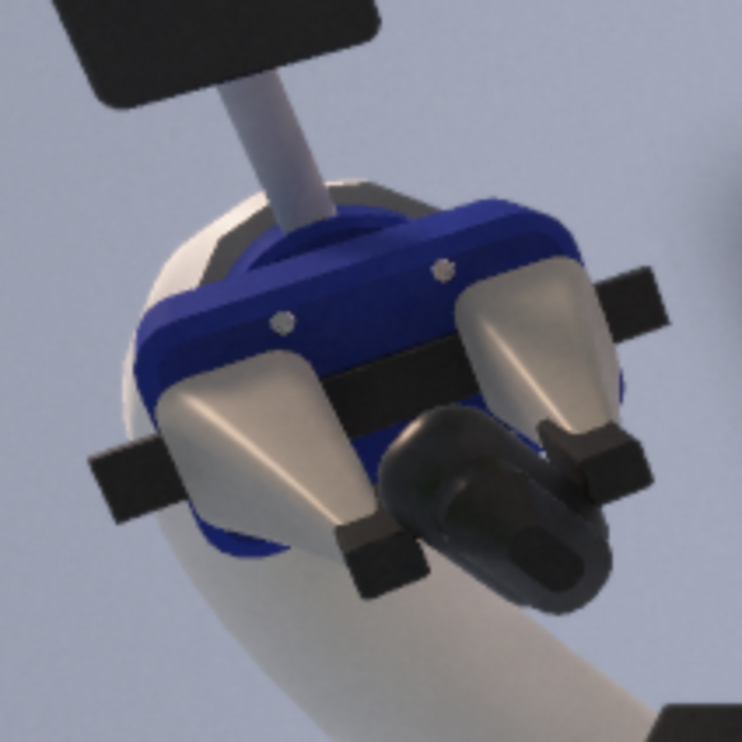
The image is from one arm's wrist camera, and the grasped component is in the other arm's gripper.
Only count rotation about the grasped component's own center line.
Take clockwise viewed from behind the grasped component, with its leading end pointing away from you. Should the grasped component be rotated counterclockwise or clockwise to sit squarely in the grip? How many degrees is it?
Counterclockwise, 28.1°

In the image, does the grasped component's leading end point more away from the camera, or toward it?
Toward

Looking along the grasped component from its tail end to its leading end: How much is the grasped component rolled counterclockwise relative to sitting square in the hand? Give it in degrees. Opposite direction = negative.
-28.1
